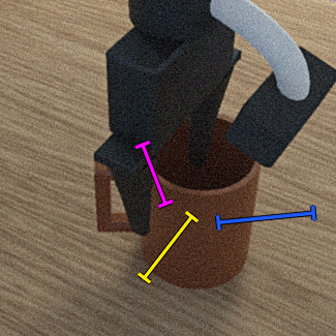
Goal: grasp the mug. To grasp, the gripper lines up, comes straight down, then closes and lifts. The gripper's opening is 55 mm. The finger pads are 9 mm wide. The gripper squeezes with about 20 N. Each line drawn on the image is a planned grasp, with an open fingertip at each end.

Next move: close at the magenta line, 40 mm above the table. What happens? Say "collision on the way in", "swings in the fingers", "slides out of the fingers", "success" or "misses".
success
